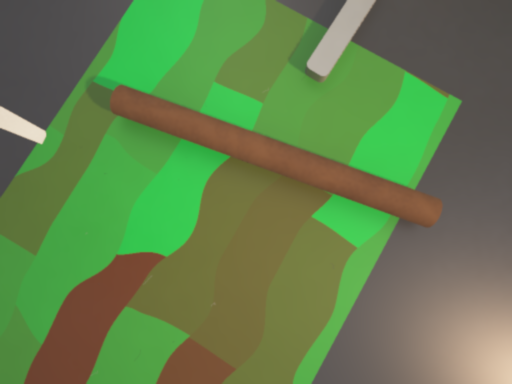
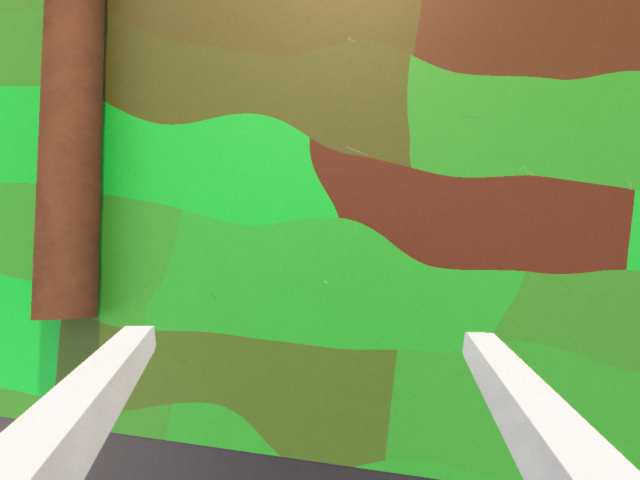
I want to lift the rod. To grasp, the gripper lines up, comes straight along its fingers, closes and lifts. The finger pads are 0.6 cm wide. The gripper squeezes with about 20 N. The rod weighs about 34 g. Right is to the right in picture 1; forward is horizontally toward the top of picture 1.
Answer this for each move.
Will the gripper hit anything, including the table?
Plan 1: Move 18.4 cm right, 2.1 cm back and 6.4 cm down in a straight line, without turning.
Yes.
